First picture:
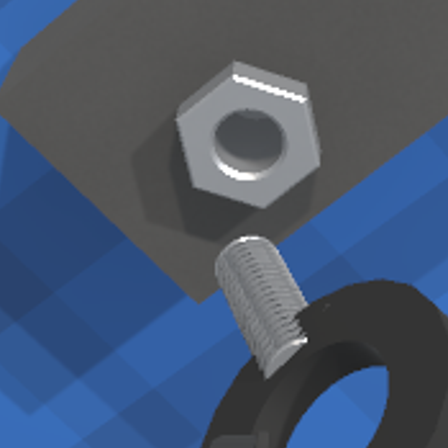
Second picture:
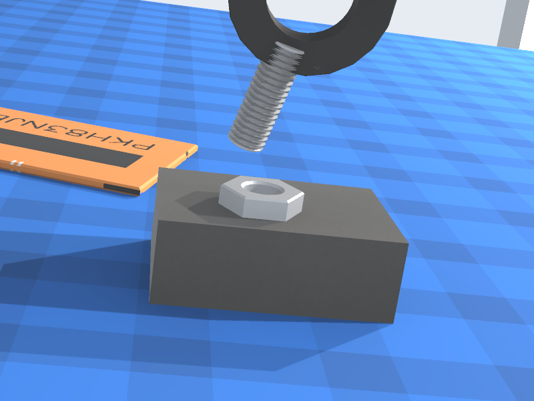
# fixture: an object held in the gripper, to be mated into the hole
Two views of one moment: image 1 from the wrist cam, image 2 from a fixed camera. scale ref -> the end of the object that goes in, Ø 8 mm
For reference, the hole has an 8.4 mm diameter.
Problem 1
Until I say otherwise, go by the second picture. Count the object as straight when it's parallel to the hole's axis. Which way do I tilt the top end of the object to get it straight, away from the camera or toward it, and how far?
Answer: Away from the camera, 9 degrees

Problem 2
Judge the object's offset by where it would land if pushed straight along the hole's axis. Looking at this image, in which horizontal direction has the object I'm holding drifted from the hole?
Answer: To the left.

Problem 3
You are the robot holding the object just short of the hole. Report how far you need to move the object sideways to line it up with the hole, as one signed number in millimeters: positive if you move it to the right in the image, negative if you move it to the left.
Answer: +5.0 mm

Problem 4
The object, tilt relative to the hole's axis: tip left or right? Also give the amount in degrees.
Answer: 15 degrees left

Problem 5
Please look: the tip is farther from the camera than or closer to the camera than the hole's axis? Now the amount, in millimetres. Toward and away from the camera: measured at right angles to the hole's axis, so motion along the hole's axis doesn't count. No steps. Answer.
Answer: 8.3 mm closer

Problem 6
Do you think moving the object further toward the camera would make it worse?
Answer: Yes

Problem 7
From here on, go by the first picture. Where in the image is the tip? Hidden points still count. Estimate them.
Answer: [247, 264]

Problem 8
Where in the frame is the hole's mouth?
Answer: [248, 144]

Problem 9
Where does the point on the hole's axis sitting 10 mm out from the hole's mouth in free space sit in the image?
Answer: [242, 183]

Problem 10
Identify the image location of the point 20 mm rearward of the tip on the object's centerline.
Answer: [294, 357]

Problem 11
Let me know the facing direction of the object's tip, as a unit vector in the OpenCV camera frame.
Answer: [-0.32, -0.38, 0.87]

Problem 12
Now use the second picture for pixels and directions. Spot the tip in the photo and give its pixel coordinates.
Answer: [245, 142]

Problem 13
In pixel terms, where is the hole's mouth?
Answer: [263, 187]

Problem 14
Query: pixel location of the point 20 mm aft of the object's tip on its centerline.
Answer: [283, 55]

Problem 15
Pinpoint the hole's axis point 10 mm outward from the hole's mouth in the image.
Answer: [269, 143]

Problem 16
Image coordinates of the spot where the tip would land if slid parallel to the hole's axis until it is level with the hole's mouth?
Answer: [237, 195]

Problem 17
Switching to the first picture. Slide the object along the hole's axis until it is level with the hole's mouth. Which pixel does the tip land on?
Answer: [252, 215]

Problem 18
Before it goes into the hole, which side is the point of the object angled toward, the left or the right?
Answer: It's angled toward the left.

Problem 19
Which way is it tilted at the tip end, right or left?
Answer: left
